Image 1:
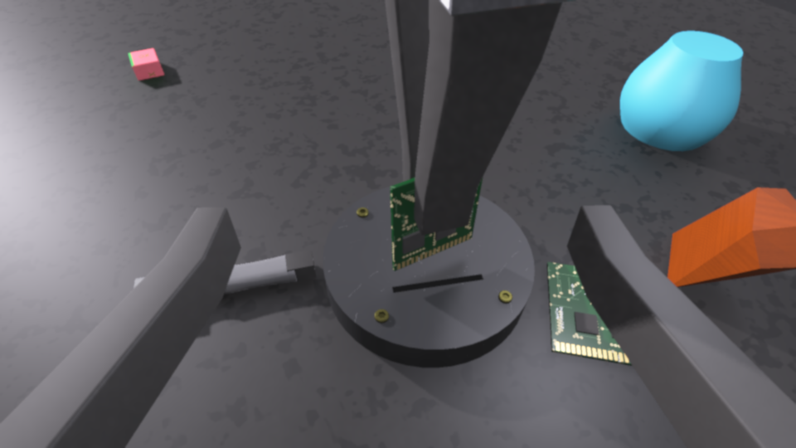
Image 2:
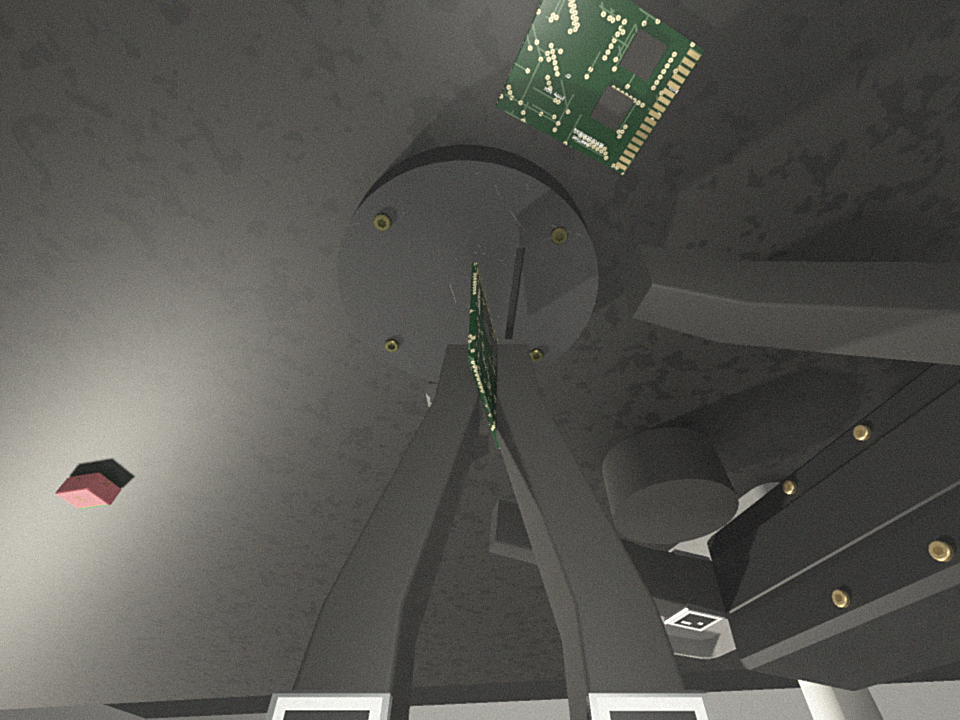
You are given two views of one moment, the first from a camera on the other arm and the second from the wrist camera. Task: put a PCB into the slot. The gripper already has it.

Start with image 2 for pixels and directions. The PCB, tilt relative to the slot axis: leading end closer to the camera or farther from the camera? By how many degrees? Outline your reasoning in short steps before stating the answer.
Leading end at (486, 308)
30 mm back along its center line: (486, 370)
If it were straight, that would be at (485, 368)
The difference has a component of 2.5 px farther from the camera
At about 2.6 px/mm, that's 2.5 / 2.6 = 1.0 mm
Its back end leans asin(1.0 / 30) = 2° that way, so its leading end points closer to the camera
Answer: 2 degrees closer
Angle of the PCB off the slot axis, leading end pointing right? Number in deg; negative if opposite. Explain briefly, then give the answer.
Leading end at (486, 308)
30 mm back along its center line: (486, 370)
If it were straight, that would be at (485, 368)
The difference has a component of 1.2 px right
At about 3.49 px/mm, that's 1.2 / 3.49 = 0.3 mm
Its back end leans asin(0.3 / 30) = 1° that way, so its leading end points left
Answer: -1
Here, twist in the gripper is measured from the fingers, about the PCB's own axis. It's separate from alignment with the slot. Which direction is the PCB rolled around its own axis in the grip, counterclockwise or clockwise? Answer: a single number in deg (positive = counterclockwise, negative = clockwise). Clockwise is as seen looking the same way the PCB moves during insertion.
12
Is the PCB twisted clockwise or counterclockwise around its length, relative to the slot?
Counterclockwise
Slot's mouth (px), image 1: (438, 283)
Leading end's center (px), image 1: (433, 253)
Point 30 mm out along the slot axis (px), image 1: (445, 233)
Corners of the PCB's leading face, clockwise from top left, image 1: (392, 268), (469, 236), (471, 238), (394, 271)
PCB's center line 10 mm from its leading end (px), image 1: (434, 237)
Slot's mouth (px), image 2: (514, 297)
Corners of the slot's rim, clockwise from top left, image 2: (516, 247), (525, 248), (512, 339), (504, 338)
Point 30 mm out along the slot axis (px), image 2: (517, 352)
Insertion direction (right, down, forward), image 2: [0.01, -0.66, 0.75]
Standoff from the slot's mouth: 7.5 mm
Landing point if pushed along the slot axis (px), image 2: (486, 296)
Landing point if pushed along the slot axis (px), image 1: (431, 264)
